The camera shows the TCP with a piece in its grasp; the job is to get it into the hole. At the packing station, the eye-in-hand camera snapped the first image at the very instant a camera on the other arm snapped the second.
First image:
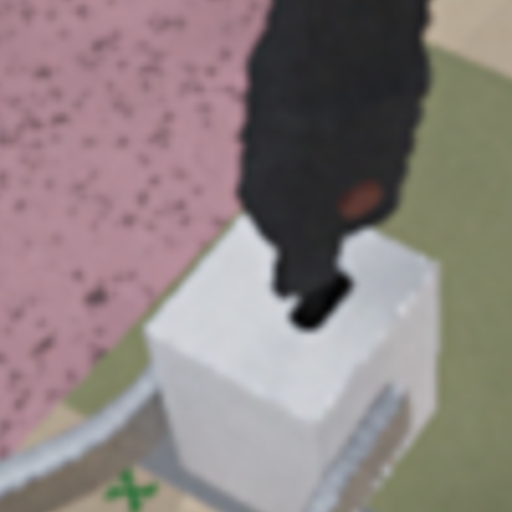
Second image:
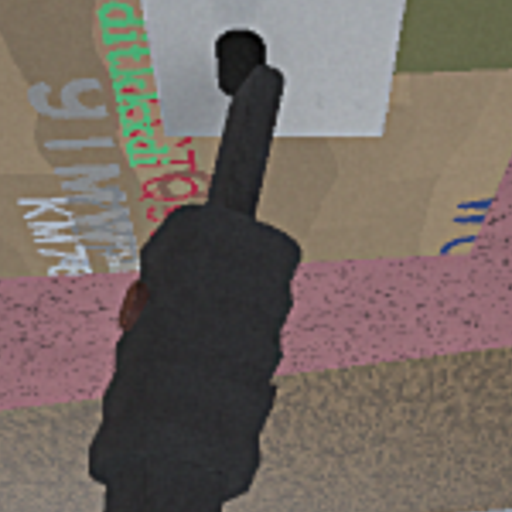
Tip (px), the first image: (304, 280)
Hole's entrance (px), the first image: (321, 299)
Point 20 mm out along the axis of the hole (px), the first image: (311, 193)
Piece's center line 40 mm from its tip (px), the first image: (340, 69)
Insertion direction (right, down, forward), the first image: [0.00, 0.46, 0.89]
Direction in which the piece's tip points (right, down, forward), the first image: [-0.15, 0.36, 0.92]
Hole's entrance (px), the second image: (241, 65)
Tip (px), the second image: (257, 90)
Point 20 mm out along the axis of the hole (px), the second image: (239, 237)
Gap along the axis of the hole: 3.7 mm
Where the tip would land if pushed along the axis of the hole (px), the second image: (257, 60)
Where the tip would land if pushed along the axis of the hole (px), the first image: (305, 298)

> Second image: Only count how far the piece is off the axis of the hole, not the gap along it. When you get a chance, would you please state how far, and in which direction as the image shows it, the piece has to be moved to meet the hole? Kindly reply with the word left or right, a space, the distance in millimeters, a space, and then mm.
left 1.6 mm

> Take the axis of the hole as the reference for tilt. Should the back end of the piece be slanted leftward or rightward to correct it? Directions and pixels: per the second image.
It should be slanted rightward.

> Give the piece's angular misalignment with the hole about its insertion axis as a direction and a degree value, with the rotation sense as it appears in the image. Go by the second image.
clockwise 26 deg

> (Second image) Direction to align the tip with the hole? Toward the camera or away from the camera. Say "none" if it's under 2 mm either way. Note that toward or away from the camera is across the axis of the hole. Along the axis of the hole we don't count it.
none
